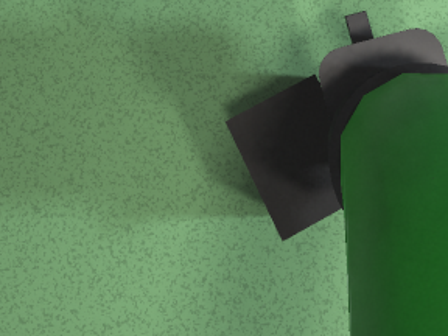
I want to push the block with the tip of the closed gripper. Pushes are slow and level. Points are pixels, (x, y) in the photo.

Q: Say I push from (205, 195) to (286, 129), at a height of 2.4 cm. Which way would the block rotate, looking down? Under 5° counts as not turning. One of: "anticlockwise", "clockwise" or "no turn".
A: clockwise
